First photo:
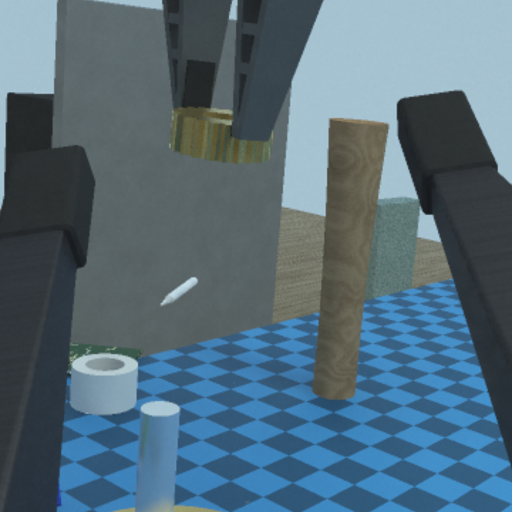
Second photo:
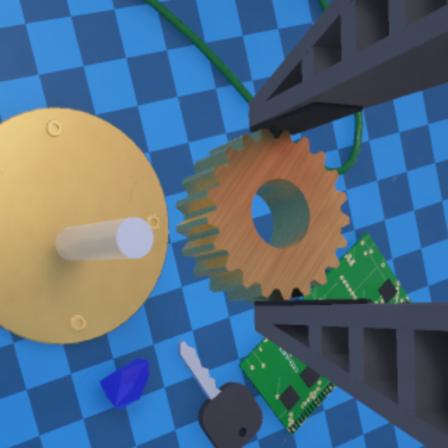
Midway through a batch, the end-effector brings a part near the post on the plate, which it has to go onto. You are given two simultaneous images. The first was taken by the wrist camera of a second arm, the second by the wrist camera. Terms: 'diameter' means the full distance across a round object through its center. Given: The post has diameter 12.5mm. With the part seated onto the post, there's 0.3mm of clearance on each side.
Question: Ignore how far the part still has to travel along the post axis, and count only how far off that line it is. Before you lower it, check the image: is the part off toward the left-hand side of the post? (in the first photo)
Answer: No
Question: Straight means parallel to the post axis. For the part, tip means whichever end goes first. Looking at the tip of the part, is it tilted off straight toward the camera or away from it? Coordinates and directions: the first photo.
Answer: Away
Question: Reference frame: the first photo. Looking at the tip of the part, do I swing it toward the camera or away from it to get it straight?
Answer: Toward
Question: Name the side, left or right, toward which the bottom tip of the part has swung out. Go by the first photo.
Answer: left
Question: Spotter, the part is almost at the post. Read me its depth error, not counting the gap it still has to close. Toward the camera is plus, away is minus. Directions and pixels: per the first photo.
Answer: -8 mm
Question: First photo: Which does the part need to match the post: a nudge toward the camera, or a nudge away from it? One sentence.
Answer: It needs a nudge toward the camera.
